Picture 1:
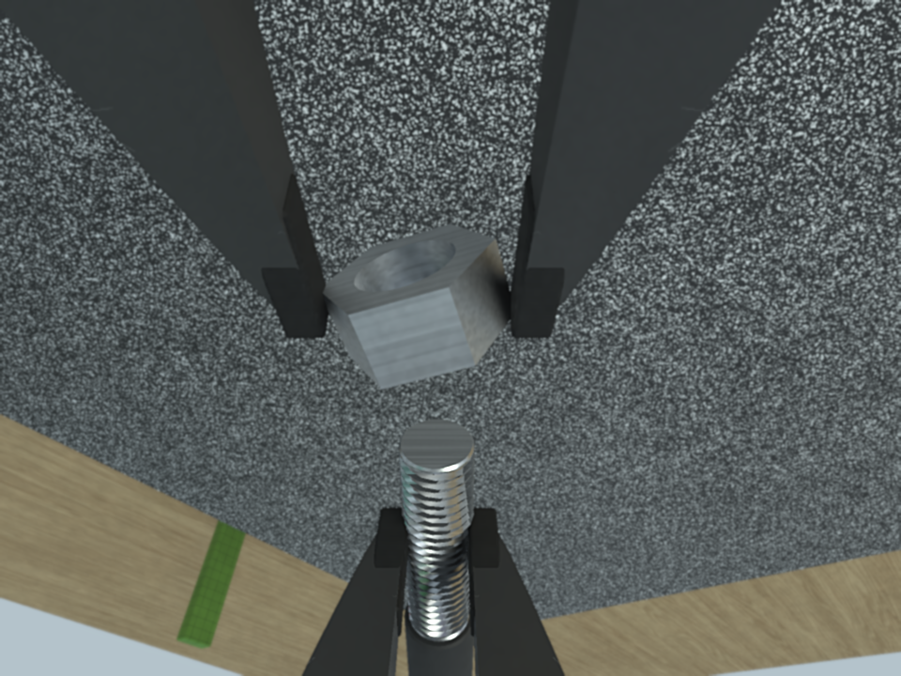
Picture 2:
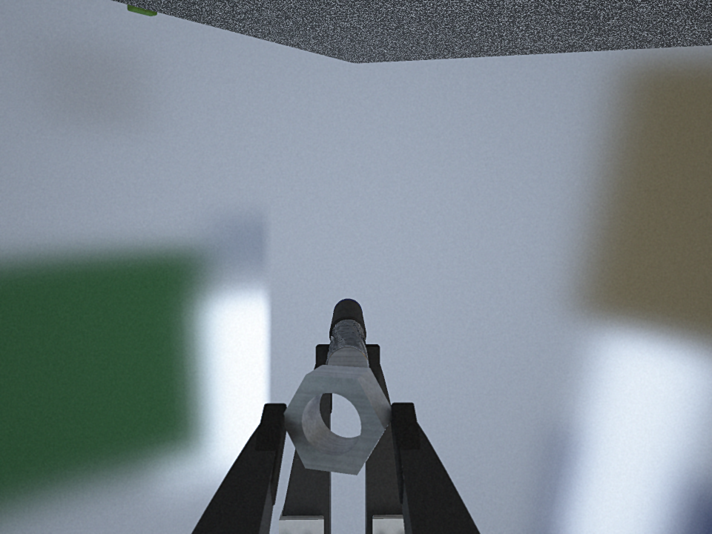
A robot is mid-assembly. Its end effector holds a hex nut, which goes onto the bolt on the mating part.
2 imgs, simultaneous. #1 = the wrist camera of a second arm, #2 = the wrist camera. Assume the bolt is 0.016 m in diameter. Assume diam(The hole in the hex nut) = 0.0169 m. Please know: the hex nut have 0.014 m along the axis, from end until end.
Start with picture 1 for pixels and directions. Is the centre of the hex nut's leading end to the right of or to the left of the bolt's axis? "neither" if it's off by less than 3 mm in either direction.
neither

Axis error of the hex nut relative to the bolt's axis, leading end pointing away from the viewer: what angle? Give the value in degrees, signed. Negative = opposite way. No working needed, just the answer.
-3

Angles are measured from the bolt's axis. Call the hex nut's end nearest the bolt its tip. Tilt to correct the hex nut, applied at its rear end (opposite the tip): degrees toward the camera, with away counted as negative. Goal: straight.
3°

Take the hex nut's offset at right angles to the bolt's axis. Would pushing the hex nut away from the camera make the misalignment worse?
No

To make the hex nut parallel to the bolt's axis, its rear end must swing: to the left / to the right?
Right
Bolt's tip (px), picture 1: (436, 442)
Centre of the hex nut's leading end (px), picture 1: (431, 335)
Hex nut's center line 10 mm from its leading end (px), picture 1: (412, 284)
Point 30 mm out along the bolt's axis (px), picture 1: (434, 315)
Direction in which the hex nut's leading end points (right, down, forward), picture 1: [0.29, 0.82, 0.48]
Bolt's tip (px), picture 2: (347, 367)
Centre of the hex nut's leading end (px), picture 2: (346, 409)
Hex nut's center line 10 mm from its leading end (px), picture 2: (335, 420)
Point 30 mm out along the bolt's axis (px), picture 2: (347, 394)
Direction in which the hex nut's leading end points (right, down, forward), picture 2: [0.28, 0.00, 0.96]
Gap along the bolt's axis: 28.7 mm
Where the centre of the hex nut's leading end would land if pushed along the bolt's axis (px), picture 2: (346, 380)
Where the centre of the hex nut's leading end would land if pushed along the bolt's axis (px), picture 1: (434, 459)

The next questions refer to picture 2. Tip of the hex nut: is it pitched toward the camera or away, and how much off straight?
Away, 2°

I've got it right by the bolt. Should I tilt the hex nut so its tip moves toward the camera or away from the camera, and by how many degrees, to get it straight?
Tip toward the camera, 2°

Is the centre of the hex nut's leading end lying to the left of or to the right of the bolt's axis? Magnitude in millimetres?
Left, 0.3 mm
